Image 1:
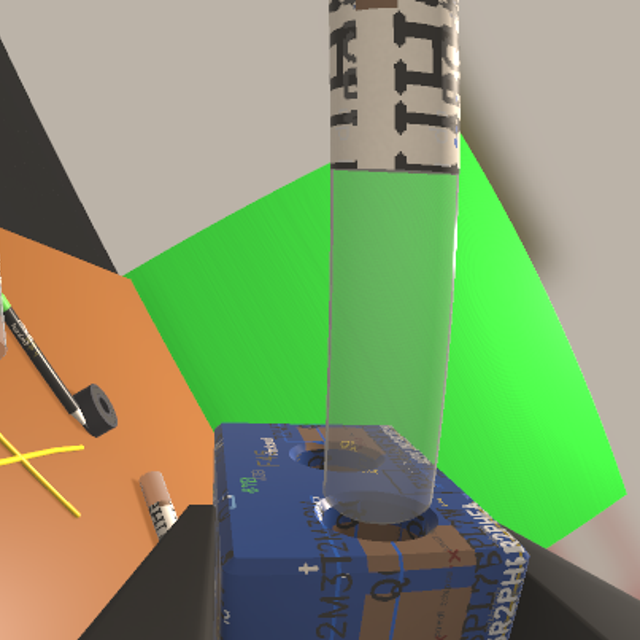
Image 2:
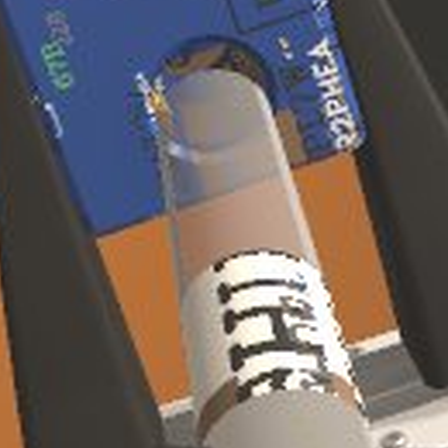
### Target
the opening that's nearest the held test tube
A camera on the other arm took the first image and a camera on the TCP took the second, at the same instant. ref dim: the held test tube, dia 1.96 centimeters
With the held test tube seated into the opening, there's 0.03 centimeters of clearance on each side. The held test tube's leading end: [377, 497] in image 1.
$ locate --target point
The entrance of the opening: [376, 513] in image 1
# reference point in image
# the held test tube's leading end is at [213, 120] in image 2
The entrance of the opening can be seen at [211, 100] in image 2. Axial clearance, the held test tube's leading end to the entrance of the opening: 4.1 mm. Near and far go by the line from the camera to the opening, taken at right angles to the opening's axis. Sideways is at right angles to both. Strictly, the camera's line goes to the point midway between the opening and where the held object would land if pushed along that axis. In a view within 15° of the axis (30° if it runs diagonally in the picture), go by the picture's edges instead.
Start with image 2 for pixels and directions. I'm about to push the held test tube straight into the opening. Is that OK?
No. Swing the held test tube's back end 4° right and 8° to the near side, pivoting on its tip. Move the held test tube 0.9 mm right and 1.9 mm to the near side. Then guide it straight in.
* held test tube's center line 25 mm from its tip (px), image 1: [387, 363]
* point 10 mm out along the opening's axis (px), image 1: [382, 462]
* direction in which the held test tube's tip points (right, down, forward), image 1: [0.01, 0.94, 0.33]
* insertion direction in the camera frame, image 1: [-0.04, 0.98, 0.19]
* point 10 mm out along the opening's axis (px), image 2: [218, 118]
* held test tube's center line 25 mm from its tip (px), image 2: [229, 195]
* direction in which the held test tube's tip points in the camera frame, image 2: [-0.06, -0.47, 0.88]
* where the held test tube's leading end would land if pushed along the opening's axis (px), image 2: [210, 112]
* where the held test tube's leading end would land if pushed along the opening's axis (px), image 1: [375, 518]
